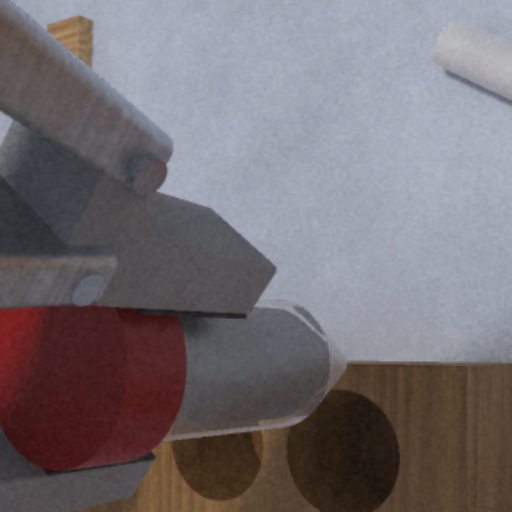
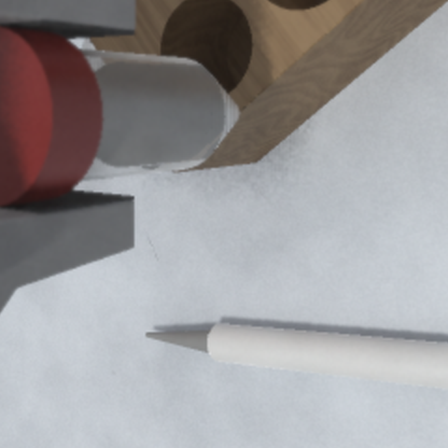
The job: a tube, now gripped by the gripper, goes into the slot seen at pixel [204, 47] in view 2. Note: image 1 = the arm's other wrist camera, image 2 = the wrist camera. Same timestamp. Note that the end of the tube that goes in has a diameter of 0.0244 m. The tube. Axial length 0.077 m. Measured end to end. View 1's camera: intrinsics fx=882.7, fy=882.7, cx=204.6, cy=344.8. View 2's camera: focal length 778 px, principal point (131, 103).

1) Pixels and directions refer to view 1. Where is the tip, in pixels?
(334, 362)
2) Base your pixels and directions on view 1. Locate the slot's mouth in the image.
(340, 453)
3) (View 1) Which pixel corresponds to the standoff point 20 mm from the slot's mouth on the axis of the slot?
(289, 463)
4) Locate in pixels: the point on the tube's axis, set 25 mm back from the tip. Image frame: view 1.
(264, 363)
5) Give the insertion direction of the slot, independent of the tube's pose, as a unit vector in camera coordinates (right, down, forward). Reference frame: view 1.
[0.62, 0.00, 0.78]
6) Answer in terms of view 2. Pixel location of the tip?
(228, 112)
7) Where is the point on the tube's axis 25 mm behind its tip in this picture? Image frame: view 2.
(168, 113)
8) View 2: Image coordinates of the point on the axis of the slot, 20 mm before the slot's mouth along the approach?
(158, 42)
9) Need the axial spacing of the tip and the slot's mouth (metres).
0.0062
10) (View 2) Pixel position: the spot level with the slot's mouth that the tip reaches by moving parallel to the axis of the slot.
(241, 112)
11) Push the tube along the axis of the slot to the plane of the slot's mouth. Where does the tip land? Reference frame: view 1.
(349, 362)
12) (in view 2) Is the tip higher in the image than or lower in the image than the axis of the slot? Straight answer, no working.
lower
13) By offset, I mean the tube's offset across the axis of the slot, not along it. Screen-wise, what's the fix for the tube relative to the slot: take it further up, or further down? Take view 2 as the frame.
Take it further up on the screen.
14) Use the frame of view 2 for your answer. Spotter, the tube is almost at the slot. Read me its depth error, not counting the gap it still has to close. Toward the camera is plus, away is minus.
+11.7 mm
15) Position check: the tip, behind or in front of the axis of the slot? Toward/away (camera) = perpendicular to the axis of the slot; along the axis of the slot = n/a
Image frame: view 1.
in front
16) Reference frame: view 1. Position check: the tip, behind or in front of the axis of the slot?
in front
